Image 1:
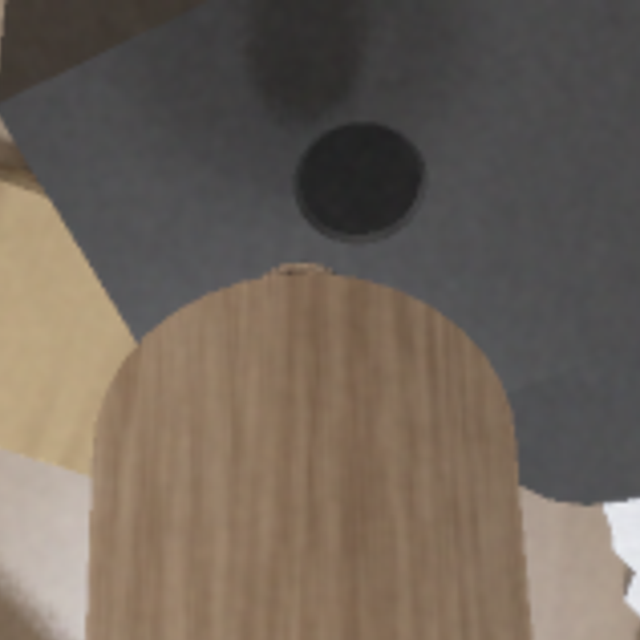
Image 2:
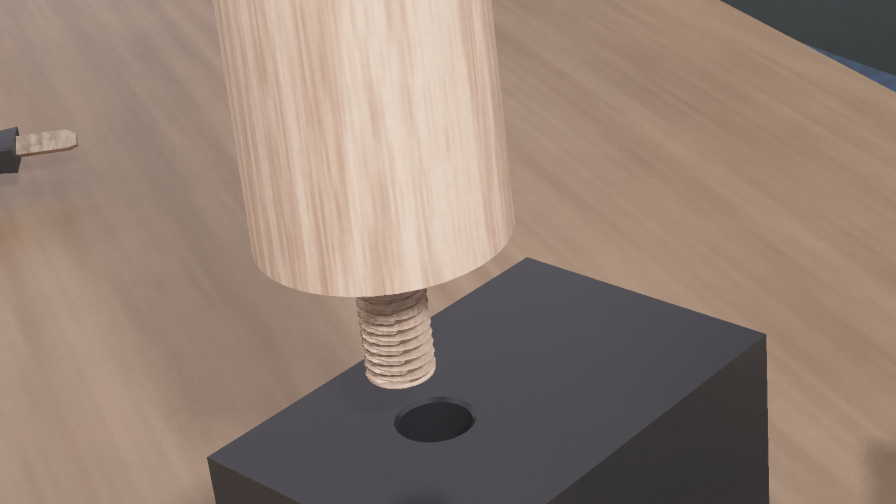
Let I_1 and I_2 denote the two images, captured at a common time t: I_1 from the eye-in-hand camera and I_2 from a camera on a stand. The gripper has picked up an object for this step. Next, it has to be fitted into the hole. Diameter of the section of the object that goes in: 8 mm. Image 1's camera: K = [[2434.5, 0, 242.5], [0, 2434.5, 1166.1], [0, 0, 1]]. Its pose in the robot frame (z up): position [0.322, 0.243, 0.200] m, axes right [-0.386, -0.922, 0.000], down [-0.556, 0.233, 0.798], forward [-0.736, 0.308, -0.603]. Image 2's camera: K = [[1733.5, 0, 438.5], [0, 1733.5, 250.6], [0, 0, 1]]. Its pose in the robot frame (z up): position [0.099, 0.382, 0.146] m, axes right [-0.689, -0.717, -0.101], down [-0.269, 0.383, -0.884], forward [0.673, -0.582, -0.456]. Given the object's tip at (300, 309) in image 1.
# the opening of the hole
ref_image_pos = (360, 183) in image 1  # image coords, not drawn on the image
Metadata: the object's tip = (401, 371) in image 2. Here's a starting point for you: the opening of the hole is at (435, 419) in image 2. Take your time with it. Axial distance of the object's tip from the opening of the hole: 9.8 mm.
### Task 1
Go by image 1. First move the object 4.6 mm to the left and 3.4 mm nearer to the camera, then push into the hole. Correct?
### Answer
No. That move goes the wrong way. Shift the object 4.6 mm to the right and 3.4 mm nearer to the camera. Then guide it straight in.
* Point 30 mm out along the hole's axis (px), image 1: (373, 441)
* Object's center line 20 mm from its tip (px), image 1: (304, 487)
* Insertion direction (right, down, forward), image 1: [0.00, -0.80, 0.60]
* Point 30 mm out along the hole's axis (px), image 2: (406, 185)
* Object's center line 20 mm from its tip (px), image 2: (380, 210)
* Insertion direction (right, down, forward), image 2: [0.10, 0.88, 0.46]
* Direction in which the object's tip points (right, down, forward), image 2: [0.10, 0.88, 0.46]
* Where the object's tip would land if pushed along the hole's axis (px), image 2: (410, 445)
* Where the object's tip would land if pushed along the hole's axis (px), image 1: (298, 230)
